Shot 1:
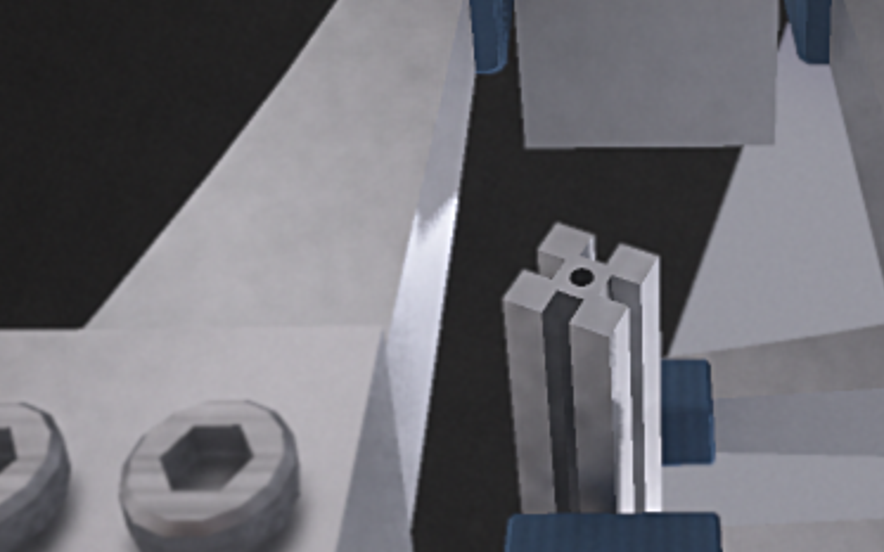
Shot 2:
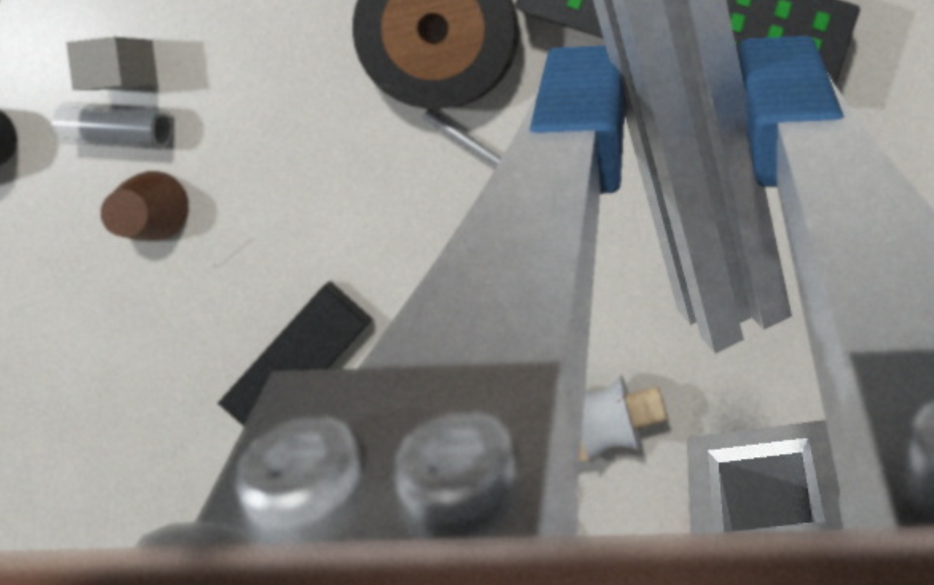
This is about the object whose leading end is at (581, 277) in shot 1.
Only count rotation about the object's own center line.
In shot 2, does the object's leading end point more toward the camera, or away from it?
Away
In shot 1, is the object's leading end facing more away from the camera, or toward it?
Toward
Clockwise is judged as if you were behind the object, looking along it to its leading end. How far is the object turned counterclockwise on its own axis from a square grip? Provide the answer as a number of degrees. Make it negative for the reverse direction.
23.9
